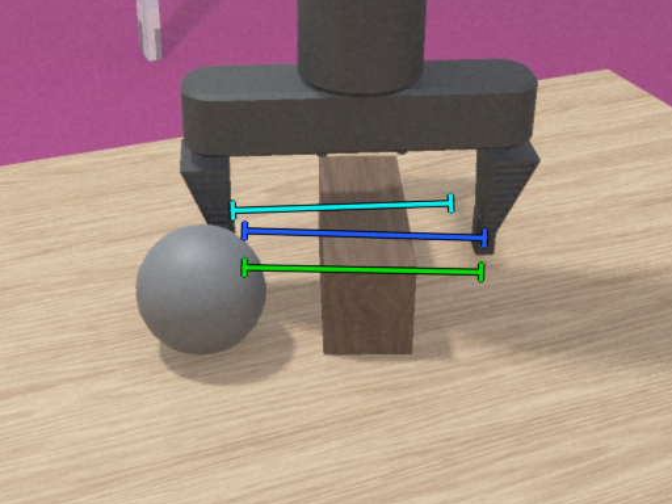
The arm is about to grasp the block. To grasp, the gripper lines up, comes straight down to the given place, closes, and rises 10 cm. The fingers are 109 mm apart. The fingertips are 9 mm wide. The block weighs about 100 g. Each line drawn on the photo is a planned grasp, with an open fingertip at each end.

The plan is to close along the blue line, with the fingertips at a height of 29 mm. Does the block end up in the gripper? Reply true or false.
true
